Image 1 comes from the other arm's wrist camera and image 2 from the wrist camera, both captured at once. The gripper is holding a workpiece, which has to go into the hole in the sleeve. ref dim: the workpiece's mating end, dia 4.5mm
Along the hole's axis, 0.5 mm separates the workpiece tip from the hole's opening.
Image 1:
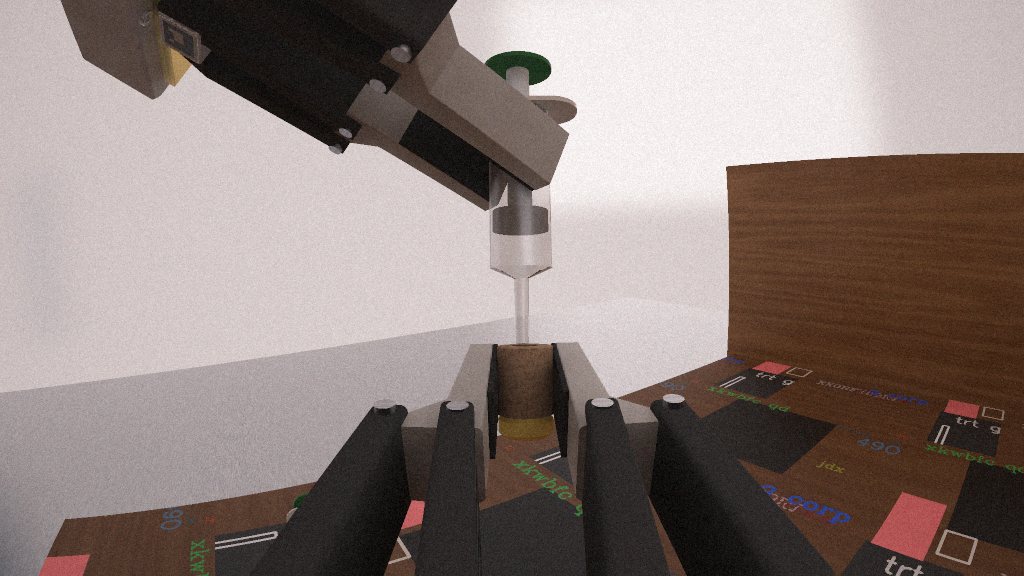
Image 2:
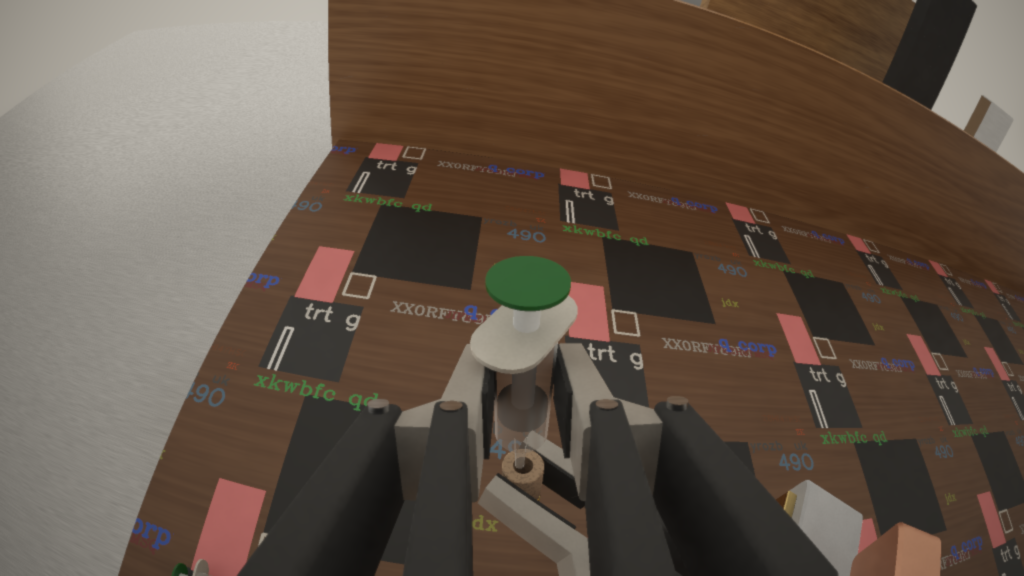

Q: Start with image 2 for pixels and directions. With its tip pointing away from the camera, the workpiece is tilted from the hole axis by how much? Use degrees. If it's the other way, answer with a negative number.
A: 0.0
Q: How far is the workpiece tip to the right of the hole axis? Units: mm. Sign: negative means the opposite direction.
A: -1
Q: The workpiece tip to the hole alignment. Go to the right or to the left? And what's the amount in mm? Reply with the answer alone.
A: Right, 1 mm
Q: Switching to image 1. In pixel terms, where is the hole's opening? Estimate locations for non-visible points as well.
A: (524, 345)
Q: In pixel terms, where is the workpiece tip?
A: (522, 343)
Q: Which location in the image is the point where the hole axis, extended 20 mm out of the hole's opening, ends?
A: (523, 275)
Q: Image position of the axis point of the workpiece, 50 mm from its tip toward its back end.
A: (519, 175)
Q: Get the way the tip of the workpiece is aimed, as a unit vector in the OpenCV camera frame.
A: [0.01, 1.00, -0.05]
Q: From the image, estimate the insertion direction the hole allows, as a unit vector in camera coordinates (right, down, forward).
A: [0.01, 1.00, -0.05]
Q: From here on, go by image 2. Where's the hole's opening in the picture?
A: (523, 465)
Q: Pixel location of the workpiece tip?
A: (519, 464)
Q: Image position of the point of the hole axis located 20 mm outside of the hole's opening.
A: (524, 435)
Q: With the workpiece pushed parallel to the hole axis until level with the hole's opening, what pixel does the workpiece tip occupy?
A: (519, 465)
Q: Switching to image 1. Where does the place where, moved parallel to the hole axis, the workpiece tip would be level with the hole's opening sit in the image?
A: (522, 345)
